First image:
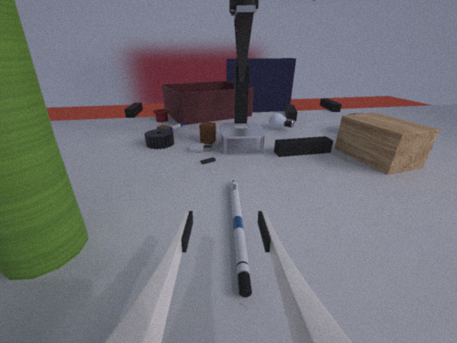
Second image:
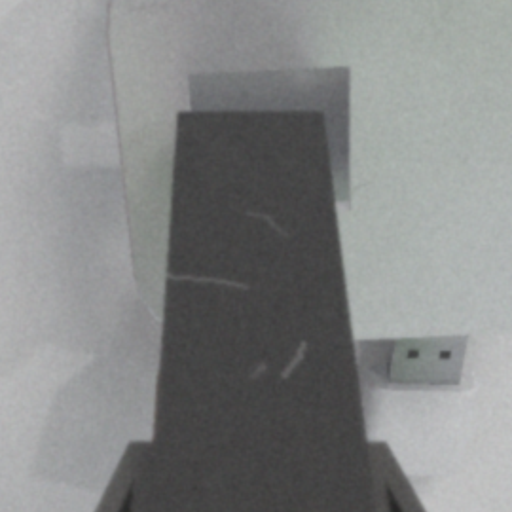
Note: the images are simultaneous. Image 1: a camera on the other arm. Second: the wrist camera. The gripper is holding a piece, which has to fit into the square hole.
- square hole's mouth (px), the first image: (241, 126)
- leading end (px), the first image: (240, 121)
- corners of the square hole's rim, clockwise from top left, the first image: (233, 124), (247, 124), (249, 128), (235, 128)
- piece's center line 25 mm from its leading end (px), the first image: (240, 104)
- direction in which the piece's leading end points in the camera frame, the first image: [0.01, 0.89, 0.46]
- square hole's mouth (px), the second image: (271, 144)
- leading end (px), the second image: (249, 176)
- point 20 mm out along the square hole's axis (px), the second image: (275, 221)
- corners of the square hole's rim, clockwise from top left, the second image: (186, 74), (350, 65), (350, 210), (197, 217)
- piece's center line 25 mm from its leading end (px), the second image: (252, 281)
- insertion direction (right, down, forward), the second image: [0.00, -0.61, 0.80]
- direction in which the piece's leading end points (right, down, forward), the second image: [0.00, -0.61, 0.80]
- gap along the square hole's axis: 6 mm
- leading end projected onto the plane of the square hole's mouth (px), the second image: (249, 156)
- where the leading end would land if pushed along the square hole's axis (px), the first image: (240, 125)

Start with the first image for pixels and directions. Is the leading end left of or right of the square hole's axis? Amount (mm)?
2 mm left

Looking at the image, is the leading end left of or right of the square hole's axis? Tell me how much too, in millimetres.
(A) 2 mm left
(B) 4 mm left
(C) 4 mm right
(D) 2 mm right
A

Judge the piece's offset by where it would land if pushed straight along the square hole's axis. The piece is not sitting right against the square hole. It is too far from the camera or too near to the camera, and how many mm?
Too far from the camera, by 3 mm.
